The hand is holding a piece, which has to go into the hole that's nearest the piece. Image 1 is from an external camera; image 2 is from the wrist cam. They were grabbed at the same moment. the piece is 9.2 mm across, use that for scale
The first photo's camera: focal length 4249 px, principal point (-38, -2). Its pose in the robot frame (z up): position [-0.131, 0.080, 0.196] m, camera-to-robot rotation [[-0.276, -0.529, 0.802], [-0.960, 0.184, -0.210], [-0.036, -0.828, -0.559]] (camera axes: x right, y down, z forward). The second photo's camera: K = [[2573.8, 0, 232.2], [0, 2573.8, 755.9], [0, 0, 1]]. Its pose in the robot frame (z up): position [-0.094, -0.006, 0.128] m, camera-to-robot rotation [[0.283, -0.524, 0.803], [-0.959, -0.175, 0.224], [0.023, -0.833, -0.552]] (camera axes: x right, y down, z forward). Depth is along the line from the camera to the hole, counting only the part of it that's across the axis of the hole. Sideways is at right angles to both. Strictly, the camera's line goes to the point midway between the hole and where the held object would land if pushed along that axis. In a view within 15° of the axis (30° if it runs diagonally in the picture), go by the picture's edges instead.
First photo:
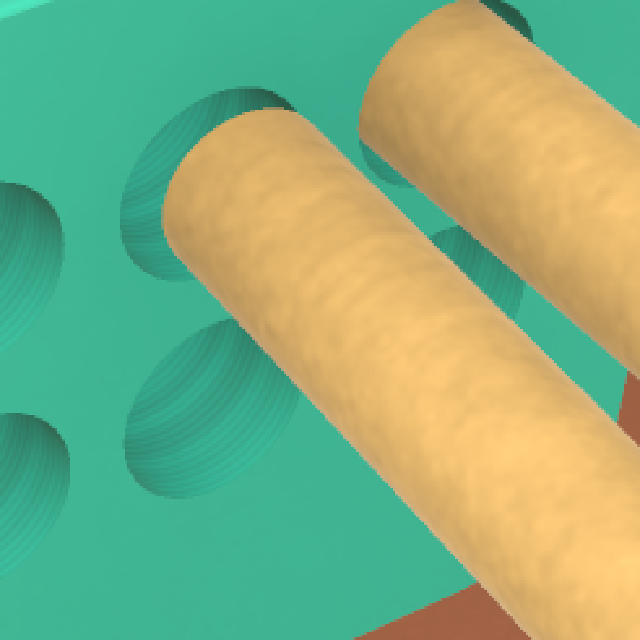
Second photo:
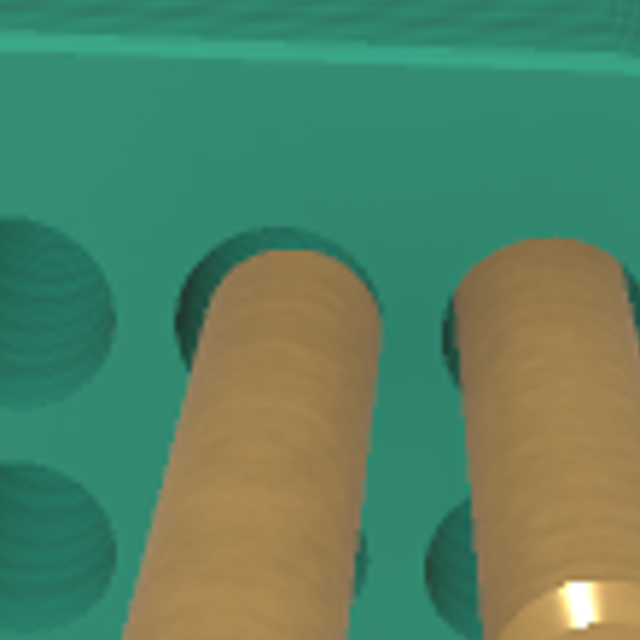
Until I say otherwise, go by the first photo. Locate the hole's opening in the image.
(213, 184)

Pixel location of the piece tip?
(232, 177)

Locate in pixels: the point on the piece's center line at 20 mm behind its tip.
(452, 404)

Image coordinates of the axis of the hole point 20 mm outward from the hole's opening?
(454, 404)

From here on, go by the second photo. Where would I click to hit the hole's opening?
(278, 325)

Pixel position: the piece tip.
(294, 322)

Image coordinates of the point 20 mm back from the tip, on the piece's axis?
(261, 499)

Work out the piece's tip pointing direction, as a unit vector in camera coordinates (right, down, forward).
[0.10, -0.55, 0.83]

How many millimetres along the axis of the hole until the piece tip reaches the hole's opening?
0 mm

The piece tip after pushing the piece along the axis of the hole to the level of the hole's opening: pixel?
(294, 320)

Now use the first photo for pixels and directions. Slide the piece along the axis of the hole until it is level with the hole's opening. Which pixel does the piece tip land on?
(228, 173)

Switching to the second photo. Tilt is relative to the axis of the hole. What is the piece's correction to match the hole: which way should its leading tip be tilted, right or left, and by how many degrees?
Left, 3 degrees

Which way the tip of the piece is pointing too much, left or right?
It points too much to the right.

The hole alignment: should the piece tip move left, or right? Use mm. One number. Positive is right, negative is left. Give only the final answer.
-1

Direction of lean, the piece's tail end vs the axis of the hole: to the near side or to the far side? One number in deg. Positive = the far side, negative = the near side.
0

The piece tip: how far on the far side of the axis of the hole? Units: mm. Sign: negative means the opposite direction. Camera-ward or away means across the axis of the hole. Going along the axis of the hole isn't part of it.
0
